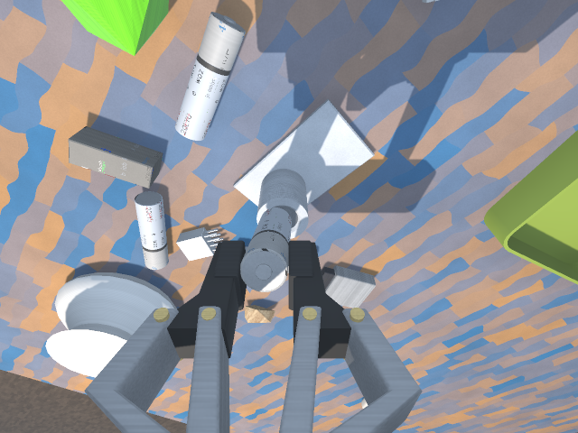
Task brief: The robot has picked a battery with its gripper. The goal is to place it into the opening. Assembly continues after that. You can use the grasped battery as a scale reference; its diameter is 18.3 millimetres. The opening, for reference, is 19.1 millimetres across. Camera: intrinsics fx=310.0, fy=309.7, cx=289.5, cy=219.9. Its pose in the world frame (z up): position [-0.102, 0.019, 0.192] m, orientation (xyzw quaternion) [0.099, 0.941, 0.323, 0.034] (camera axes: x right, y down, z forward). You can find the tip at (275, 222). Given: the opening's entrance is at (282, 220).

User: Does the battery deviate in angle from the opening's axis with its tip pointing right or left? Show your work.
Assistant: Tip at (275, 222)
50 mm back along its center line: (267, 255)
If it were straight, that would be at (271, 291)
The difference has a component of 5.4 px left
At about 2.28 px/mm, that's 5.4 / 2.28 = 2.4 mm
Its rear end leans asin(2.4 / 50) = 3° that way, so its tip points right
Answer: Right
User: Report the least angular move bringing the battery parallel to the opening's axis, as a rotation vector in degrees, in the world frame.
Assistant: [-22, 3, 0]
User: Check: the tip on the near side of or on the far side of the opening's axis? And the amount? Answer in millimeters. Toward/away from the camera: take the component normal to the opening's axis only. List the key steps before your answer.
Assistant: Tip at (275, 222), opening at (282, 220)
Gap along the axis ≈ 9.4 mm
Pushed straight in, it lands at (276, 213)
Its miss has a component of 7.1 px to the near side
Scale that way ≈ 1.3 px/mm
Offset = 7.1 / 1.3 = 5.5 mm
Answer: Near side, 5.5 mm
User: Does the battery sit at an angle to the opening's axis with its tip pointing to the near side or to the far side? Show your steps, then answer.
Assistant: If it were straight, the battery would be seen about 38° from end-on
It's seen about 17° from end-on
Its rear end leans 38 - 17 = 21° to the near side, so its tip points to the far side
Answer: Far side
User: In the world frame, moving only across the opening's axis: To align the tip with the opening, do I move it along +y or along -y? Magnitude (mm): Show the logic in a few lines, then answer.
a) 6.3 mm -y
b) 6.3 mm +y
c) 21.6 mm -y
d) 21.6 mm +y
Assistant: Move right ≈ 3.9 mm, along [-0.96, 0.26, 0.00]
Move to the far side ≈ 5.5 mm, along [0.26, 0.96, 0.00]
y: 3.9 × 0.26 + 5.5 × 0.96 = 6.3 mm
Answer: b
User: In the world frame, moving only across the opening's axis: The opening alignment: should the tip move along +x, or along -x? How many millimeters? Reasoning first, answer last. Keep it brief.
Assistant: Move right ≈ 3.9 mm, along [-0.96, 0.26, 0.00]
Move to the far side ≈ 5.5 mm, along [0.26, 0.96, 0.00]
x: 3.9 × -0.96 + 5.5 × 0.26 = -2.3 mm
Answer: -x, 2.3 mm
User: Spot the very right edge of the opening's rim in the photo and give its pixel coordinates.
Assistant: (298, 221)
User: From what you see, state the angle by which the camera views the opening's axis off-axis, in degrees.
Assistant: 38°
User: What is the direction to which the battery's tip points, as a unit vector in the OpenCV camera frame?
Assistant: [0.03, -0.28, 0.96]
